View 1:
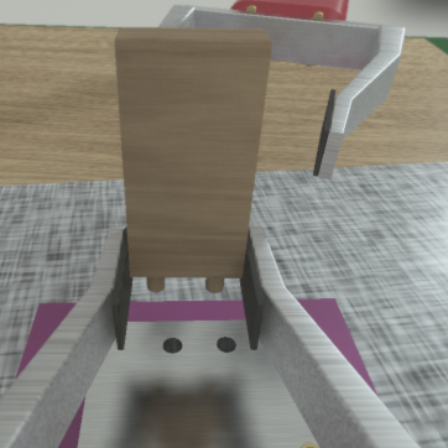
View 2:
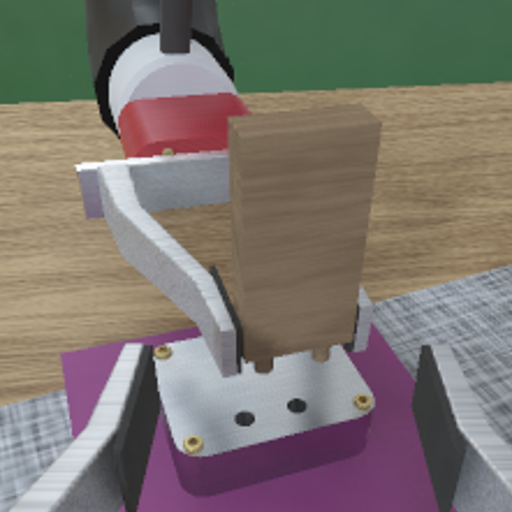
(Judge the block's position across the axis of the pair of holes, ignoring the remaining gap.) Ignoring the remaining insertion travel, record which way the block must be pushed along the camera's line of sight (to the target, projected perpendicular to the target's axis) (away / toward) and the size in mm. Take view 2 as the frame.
Away, 1.1 mm
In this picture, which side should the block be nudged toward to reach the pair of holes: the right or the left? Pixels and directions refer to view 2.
It should be nudged toward the left.
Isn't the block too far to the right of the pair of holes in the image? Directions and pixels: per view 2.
Yes
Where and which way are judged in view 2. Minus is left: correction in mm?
-6.1 mm
